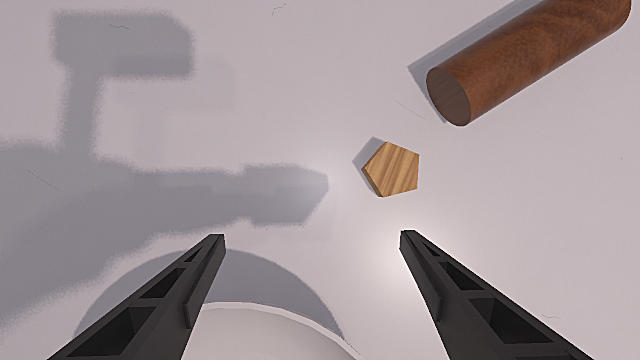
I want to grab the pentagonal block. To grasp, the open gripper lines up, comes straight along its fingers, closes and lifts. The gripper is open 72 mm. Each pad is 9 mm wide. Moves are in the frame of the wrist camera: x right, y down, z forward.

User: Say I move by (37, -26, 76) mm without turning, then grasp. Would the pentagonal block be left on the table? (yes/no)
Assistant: no

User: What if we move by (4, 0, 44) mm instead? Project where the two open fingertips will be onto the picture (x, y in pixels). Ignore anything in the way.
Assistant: (256, 227) and (386, 224)

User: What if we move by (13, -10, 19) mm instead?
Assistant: (265, 214) and (417, 211)
